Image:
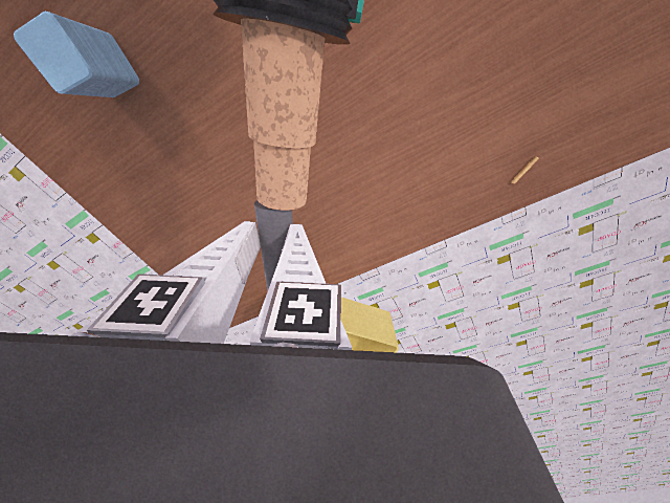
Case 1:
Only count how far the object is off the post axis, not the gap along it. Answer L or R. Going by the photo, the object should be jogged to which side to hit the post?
L

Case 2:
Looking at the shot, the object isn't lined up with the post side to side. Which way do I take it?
Left

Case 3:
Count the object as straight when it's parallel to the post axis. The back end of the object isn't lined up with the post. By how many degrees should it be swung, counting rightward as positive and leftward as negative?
-5°

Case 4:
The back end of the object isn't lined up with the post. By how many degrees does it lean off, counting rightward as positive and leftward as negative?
+5°

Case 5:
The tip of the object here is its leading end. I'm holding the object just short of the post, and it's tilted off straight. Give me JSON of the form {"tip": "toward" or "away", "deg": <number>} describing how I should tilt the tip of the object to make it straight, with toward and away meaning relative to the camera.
{"tip": "toward", "deg": 5}
